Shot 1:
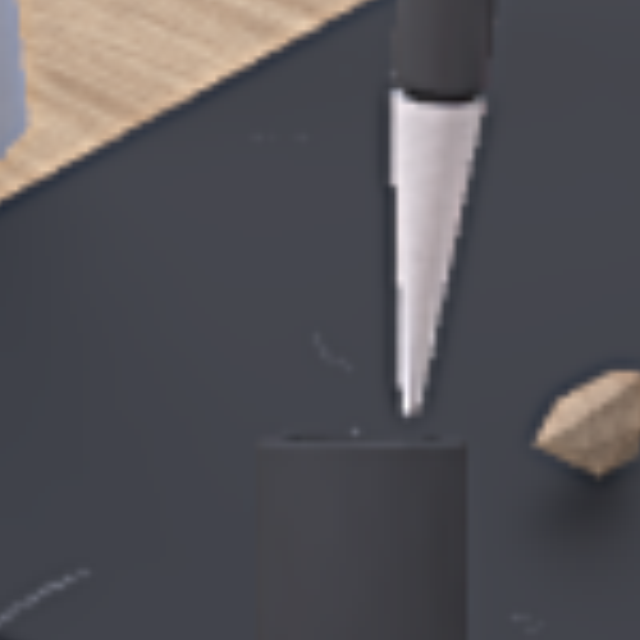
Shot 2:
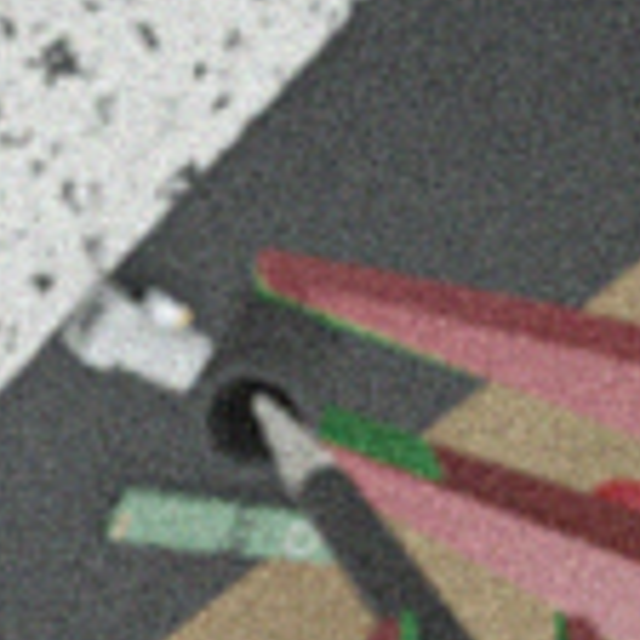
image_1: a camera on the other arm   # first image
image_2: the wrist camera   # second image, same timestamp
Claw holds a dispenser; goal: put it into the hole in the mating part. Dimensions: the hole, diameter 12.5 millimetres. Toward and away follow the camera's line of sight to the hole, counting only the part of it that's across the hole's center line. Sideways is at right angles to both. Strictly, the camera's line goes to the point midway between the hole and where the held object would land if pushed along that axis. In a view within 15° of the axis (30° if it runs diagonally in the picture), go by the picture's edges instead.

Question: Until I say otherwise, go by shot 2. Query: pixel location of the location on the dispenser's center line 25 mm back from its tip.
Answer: (320, 485)
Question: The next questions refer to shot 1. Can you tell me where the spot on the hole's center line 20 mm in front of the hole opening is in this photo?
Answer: (361, 191)
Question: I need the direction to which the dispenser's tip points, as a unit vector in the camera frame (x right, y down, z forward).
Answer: [-0.07, 0.89, 0.45]
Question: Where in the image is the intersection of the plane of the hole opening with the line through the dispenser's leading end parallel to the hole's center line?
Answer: (410, 439)
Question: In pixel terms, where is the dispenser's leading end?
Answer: (410, 409)
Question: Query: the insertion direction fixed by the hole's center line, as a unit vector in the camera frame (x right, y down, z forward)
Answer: [0.00, 1.00, 0.07]
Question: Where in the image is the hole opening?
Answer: (361, 439)
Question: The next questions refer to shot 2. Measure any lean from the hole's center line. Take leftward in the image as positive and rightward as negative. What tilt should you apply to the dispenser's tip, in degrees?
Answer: -23.1°
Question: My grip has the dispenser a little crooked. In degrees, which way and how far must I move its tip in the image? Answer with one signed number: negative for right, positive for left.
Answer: -23.1°
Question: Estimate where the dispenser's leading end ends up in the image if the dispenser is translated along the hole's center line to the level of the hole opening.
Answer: (263, 395)
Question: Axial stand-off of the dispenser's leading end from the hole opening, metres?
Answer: 0.0025 m
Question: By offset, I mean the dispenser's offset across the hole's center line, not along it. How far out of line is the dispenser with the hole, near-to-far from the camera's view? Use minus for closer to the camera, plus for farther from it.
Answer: -4.0 mm
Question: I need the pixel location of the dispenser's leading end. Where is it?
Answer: (260, 401)
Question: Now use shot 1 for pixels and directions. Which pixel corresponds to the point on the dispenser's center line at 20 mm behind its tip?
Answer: (431, 171)
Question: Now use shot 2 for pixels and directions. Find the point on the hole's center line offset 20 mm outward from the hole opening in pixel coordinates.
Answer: (233, 478)
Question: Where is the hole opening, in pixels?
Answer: (253, 422)
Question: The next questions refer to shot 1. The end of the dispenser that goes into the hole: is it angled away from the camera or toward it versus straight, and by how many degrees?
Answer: Away from the camera, 22.9°
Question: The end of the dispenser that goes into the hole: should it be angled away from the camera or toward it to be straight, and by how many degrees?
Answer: Toward the camera, 22.9°
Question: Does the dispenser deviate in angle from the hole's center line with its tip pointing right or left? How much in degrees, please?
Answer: Left, 4.2 deg
